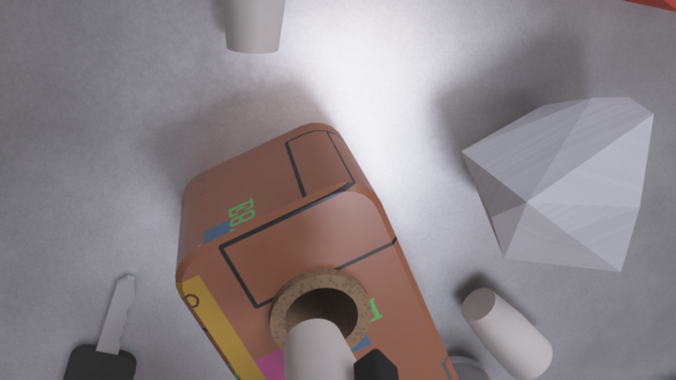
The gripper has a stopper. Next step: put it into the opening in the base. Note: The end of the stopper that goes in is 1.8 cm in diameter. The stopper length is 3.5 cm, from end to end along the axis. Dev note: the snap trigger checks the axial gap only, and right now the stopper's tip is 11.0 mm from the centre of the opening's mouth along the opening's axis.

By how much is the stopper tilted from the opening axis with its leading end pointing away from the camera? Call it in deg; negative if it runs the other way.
-3
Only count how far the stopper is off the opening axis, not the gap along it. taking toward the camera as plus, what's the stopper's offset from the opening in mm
+2.7 mm
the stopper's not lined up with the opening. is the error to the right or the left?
to the left
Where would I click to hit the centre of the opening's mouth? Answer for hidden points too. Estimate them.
(321, 319)
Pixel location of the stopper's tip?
(312, 342)
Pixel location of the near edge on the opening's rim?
(314, 289)
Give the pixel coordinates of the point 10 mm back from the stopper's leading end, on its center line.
(321, 372)
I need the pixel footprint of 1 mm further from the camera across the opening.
3.2
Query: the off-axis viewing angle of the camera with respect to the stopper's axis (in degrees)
42°
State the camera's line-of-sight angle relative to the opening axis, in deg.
37°
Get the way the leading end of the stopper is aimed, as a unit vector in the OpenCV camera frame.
[-0.22, -0.44, 0.87]
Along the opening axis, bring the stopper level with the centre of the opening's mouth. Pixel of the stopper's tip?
(306, 314)
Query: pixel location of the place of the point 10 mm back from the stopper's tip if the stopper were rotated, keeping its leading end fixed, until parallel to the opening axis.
(319, 370)
